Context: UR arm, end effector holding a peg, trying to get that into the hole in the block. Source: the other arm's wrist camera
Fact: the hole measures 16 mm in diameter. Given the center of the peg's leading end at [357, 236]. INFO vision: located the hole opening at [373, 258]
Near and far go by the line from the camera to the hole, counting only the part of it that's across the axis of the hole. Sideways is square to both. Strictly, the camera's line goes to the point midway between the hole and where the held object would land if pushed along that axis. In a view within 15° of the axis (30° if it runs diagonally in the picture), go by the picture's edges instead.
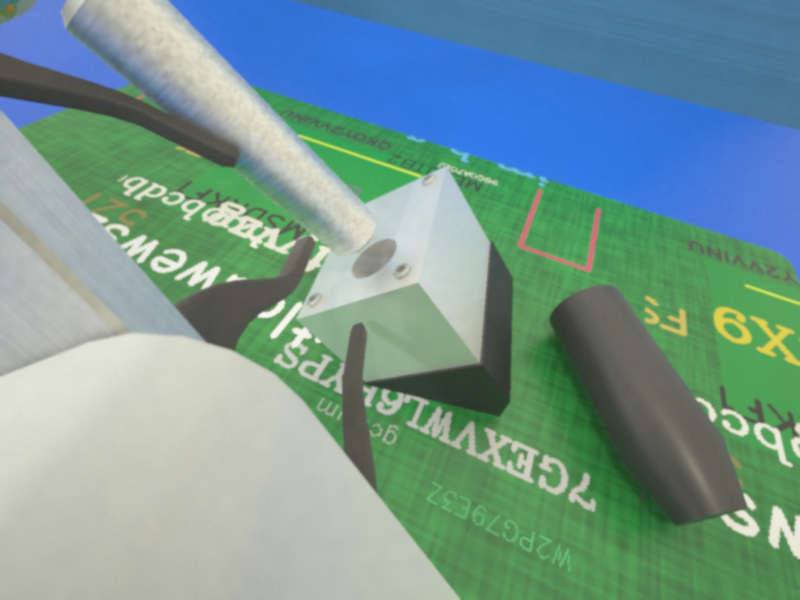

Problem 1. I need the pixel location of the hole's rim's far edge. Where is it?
[366, 248]
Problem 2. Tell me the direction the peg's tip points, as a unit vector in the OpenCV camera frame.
[0.55, 0.47, 0.69]
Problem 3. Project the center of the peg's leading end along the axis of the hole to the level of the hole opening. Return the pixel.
[372, 255]
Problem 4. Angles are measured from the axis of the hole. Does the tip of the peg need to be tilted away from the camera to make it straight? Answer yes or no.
no
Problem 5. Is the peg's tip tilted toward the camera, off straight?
No.
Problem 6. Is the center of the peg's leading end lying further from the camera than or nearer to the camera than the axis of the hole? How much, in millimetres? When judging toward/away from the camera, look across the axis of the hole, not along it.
further, 2 mm
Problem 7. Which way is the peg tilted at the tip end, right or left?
Right
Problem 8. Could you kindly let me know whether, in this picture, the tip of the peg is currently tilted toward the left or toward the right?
The tip is tilted toward the right.
